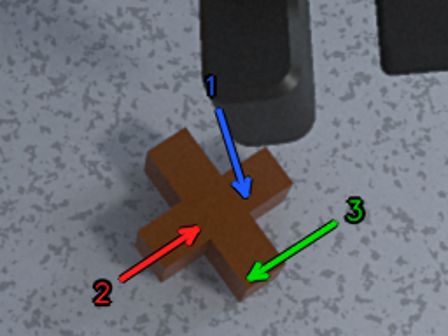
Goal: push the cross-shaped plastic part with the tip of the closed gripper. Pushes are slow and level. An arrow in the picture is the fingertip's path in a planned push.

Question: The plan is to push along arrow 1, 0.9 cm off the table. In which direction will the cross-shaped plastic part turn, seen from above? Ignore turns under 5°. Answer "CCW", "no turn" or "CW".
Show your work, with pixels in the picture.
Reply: The push goes from (218, 110) to (245, 194).
In the picture, it goes mostly down.
The center of mass is at (212, 215). Projected to the push's height, it's at (211, 219).
The push's line passes right of the center of mass.
Pushing down, right of the center of mass, turns it clockwise.
Answer: CW
